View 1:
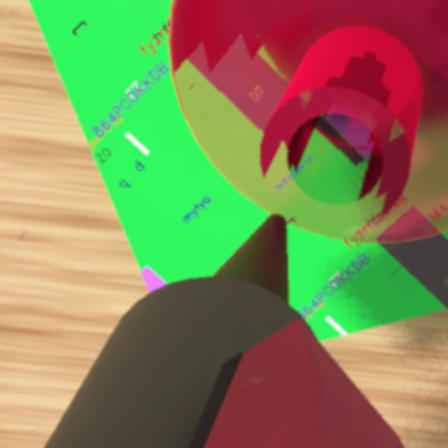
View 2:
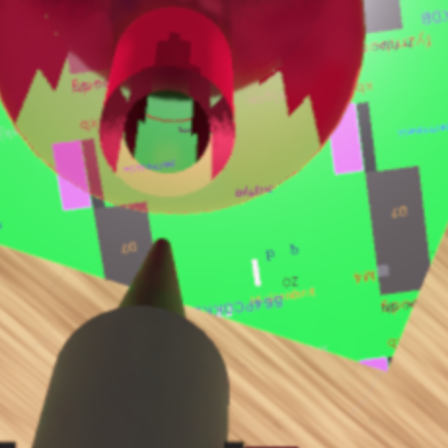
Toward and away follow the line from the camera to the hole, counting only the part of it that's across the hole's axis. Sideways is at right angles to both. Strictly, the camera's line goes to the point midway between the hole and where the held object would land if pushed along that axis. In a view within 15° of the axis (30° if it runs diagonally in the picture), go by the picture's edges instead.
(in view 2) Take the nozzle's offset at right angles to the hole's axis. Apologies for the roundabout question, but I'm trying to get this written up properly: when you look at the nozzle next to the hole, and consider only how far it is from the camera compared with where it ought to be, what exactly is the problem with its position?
It's too far from the camera

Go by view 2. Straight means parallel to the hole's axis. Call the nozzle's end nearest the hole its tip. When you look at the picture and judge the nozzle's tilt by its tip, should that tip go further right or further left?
The tip should go further left.

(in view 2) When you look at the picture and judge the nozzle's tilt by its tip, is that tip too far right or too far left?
The tip is too far right.

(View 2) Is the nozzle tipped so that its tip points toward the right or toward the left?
Its tip points toward the right.
